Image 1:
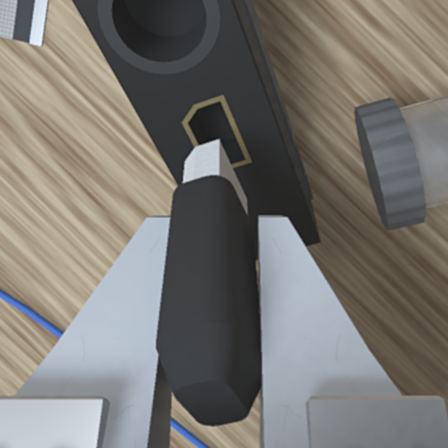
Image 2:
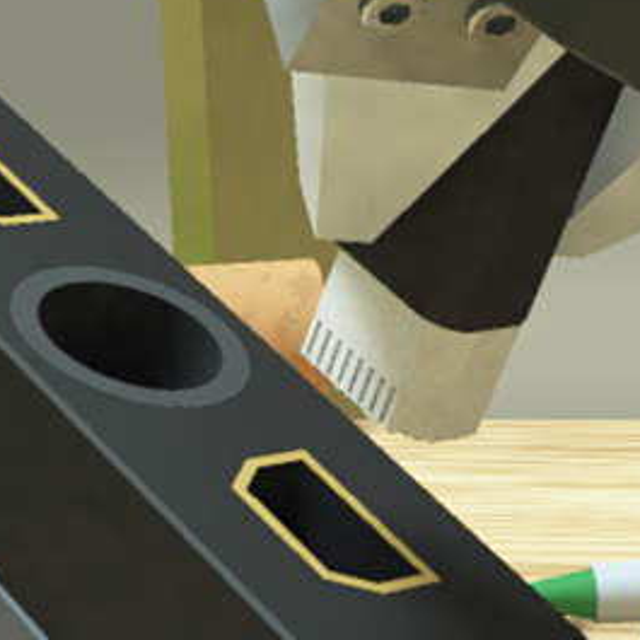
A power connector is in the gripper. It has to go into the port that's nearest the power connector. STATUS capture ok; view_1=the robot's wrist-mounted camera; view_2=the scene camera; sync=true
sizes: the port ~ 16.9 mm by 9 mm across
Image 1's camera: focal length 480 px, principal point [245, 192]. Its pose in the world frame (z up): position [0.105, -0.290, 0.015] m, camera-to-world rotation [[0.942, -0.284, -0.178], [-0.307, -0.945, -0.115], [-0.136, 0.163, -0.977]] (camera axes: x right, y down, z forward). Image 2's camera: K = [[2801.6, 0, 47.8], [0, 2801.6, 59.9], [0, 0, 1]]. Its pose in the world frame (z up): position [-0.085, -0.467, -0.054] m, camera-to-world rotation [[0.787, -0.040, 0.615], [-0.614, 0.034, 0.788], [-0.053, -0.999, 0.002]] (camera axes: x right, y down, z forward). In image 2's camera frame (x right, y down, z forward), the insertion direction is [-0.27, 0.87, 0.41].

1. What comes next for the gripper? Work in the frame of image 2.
It's lined up and straight, so push it straight in.
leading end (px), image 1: [214, 175]
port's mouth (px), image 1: [215, 137]
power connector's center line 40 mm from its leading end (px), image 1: [213, 344]
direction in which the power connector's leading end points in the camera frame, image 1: [-0.04, -0.63, 0.77]
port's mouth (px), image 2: [324, 522]
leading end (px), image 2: [377, 387]
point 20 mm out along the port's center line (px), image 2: [398, 331]
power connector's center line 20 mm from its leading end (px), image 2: [456, 186]
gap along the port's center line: 14 mm
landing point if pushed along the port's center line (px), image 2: [323, 524]
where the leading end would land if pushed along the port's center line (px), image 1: [215, 138]
